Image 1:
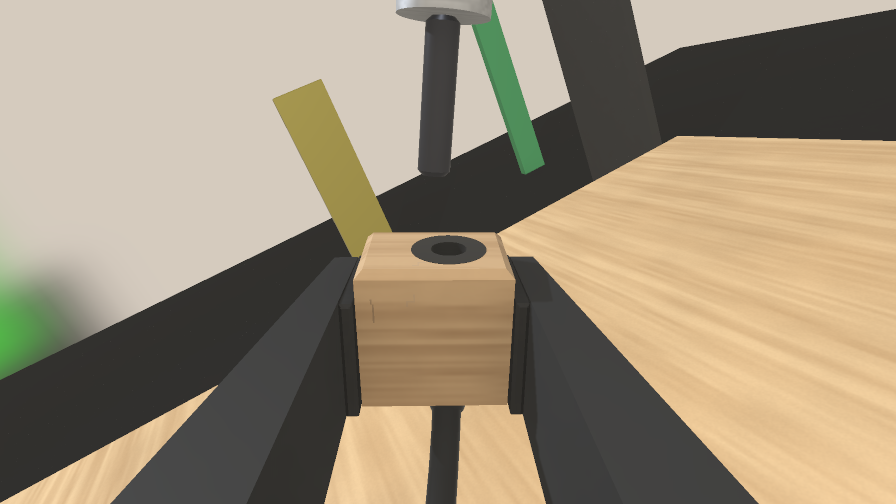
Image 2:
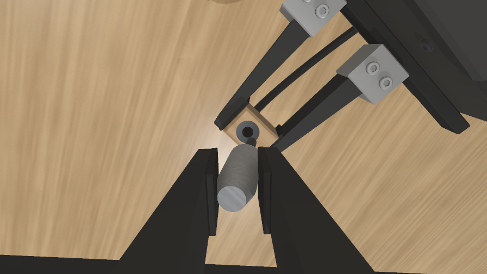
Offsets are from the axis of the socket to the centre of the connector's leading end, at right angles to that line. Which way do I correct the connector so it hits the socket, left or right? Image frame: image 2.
left

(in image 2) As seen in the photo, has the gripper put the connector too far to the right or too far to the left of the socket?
It has put it too far to the right.

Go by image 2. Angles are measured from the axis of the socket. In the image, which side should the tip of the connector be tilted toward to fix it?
Left

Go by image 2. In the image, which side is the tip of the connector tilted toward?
Right

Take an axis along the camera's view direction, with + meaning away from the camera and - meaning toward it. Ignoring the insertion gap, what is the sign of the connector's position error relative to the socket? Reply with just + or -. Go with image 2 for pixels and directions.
+

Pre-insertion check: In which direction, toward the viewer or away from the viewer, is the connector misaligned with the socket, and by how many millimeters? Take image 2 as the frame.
Away from the viewer, 1 mm

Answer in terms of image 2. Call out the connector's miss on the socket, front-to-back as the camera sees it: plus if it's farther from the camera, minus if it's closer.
+1 mm

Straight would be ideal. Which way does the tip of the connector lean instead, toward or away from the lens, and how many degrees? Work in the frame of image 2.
Toward the lens, 2°

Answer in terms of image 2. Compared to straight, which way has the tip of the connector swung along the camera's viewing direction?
Toward the camera

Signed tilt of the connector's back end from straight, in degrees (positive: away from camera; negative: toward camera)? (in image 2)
+2°
